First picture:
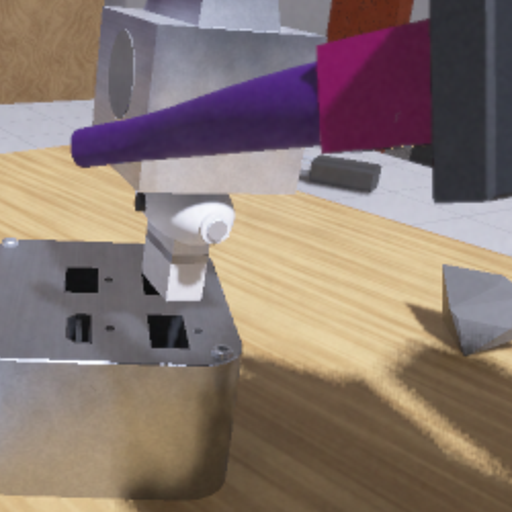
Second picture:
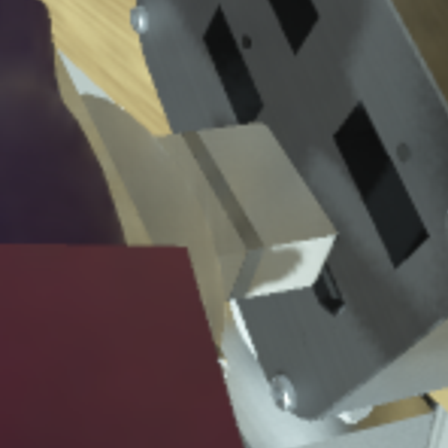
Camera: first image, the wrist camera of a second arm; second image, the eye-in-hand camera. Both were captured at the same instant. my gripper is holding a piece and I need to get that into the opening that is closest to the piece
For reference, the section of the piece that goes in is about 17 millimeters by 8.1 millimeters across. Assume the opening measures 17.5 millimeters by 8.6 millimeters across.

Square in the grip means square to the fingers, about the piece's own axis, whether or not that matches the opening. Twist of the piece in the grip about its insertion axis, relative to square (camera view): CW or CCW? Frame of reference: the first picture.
CW
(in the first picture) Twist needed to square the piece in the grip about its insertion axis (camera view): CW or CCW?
CCW
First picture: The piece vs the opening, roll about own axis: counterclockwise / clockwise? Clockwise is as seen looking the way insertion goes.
counterclockwise
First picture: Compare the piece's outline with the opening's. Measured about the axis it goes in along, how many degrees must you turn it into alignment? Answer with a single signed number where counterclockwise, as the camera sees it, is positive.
-15 degrees
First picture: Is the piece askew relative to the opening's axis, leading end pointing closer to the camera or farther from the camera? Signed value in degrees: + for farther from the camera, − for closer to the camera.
-1
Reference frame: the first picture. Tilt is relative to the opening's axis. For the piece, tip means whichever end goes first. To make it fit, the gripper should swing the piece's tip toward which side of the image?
Right
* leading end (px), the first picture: [170, 286]
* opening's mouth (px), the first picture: [167, 330]
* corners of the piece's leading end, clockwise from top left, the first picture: [142, 273], [173, 272], [199, 300], [166, 301]
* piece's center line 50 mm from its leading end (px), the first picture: [202, 52]
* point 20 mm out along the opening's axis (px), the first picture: [174, 249]
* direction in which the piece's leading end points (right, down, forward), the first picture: [-0.09, 0.90, 0.43]
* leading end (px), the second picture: [290, 200]
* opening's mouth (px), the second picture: [378, 183]
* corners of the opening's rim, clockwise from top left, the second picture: [361, 98], [430, 237], [395, 270], [332, 136]
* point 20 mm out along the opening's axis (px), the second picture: [218, 212]
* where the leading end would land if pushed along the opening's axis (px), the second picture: [377, 184]
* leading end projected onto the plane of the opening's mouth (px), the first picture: [166, 330]
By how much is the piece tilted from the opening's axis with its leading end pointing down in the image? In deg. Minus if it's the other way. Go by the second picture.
1
